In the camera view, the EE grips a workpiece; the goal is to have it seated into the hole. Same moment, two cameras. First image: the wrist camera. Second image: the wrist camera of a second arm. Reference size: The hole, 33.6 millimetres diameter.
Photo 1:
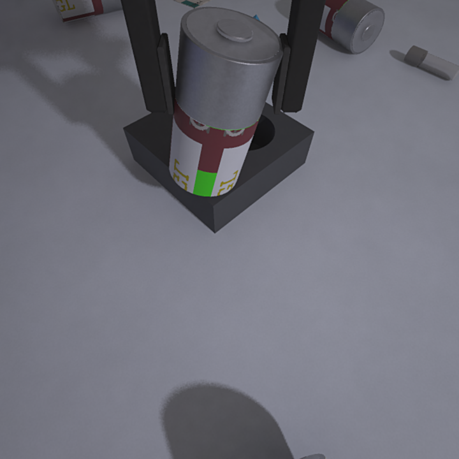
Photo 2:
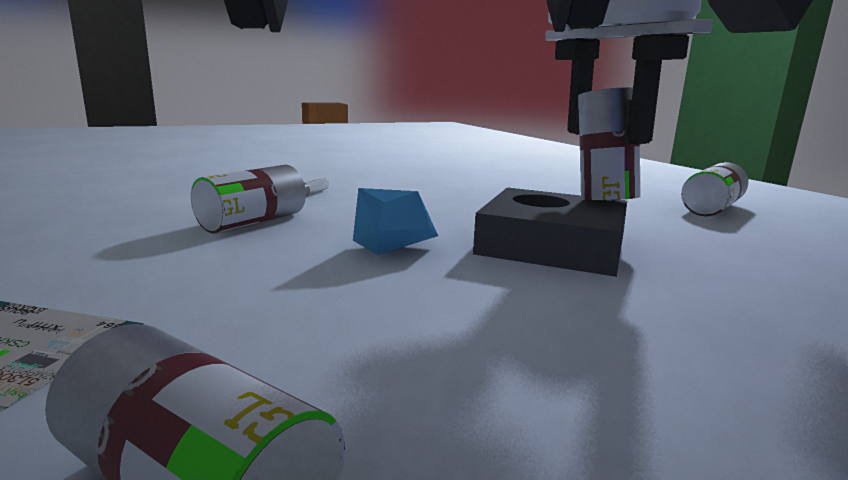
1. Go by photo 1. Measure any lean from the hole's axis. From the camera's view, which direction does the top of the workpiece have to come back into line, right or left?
Left
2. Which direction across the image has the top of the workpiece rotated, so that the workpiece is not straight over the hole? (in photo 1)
Right
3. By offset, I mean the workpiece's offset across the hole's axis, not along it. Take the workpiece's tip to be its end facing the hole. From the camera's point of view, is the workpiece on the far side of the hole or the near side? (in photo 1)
The near side
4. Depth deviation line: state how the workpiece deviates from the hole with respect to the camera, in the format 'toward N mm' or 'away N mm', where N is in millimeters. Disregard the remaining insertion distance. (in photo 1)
toward 34 mm
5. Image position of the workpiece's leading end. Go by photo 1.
(204, 169)
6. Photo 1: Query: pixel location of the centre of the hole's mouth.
(244, 129)
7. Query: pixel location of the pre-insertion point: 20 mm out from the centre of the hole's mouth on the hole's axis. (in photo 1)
(246, 96)
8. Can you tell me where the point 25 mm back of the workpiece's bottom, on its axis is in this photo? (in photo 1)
(213, 127)
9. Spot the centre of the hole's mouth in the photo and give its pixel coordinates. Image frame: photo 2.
(541, 200)
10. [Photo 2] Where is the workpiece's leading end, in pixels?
(610, 198)
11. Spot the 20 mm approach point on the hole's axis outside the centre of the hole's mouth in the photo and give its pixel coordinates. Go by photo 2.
(544, 167)
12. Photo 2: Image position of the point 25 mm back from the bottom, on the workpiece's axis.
(609, 155)
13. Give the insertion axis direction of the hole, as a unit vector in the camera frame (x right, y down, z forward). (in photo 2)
[-0.03, 0.95, 0.31]
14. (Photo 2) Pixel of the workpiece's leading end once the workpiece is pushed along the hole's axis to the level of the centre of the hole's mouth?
(609, 204)
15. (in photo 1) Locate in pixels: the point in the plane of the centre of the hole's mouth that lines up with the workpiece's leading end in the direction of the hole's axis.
(204, 174)
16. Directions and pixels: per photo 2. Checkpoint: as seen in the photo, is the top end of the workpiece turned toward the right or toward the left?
left
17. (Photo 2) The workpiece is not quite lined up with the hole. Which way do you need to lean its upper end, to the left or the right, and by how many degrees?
To the right, 8°
